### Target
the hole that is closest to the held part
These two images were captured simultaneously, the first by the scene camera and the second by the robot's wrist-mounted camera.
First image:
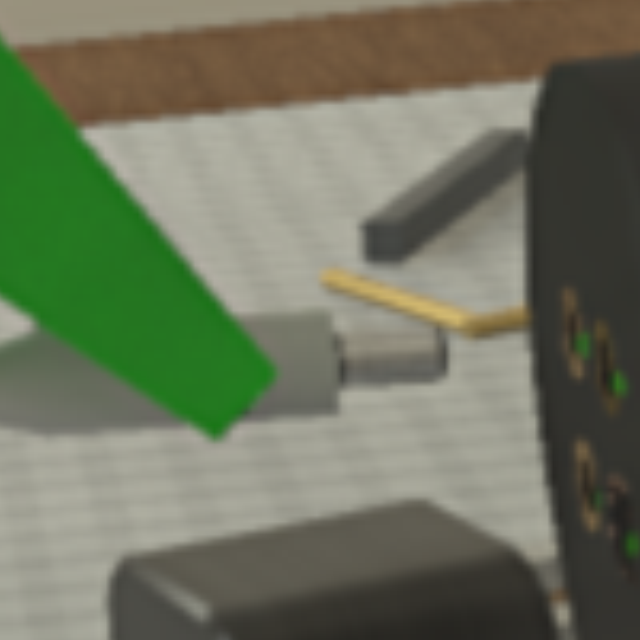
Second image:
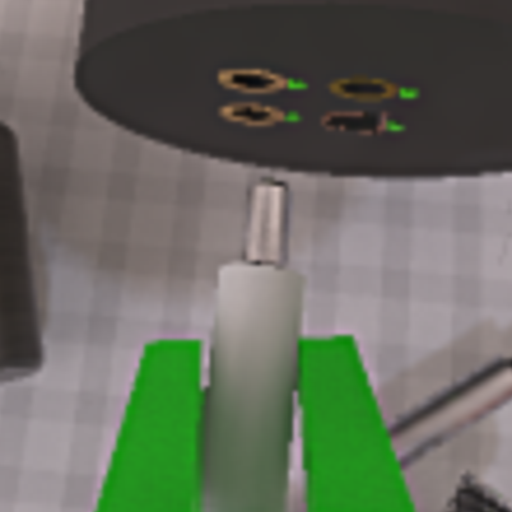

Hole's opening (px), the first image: (573, 332)
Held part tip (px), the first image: (445, 352)
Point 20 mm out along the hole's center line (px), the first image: (372, 354)
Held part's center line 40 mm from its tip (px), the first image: (38, 383)
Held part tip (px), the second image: (272, 184)
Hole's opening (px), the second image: (251, 80)
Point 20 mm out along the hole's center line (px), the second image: (239, 235)
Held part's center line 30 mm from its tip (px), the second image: (245, 442)
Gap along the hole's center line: 13.4 mm
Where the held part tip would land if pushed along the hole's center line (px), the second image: (279, 82)
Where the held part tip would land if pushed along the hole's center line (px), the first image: (580, 338)
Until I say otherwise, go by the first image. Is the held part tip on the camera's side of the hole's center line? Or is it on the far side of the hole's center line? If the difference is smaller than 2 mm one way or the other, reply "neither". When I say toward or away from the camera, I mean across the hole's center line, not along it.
Camera's side
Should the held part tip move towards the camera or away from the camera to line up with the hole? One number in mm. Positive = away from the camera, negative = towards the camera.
+3.6
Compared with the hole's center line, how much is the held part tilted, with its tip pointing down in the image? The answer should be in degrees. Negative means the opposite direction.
+1.9
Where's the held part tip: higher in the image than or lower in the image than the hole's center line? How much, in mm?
Lower, 0.6 mm
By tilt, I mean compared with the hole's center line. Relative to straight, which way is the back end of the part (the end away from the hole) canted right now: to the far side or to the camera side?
Far side
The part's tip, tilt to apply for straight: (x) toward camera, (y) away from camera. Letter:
y
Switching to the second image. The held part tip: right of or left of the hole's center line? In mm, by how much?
Right, 3.6 mm
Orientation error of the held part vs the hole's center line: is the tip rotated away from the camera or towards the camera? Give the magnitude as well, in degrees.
Away, 1.4 degrees
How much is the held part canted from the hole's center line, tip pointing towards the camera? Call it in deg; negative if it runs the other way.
-1.4
